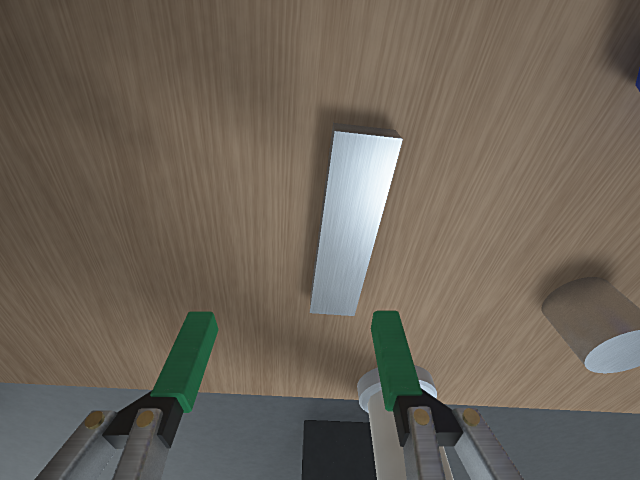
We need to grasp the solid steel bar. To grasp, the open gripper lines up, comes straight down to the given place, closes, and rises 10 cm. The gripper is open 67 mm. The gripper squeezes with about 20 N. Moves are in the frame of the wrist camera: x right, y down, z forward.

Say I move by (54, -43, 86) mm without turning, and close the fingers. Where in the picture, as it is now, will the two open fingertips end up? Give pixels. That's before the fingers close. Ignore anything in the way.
(333, 228) and (425, 228)

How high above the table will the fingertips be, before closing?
8 mm

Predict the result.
A finger hits the solid steel bar on the way in.

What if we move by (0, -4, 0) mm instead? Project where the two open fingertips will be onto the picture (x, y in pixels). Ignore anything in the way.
(216, 310) and (371, 309)

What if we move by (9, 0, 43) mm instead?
(258, 300) and (373, 299)
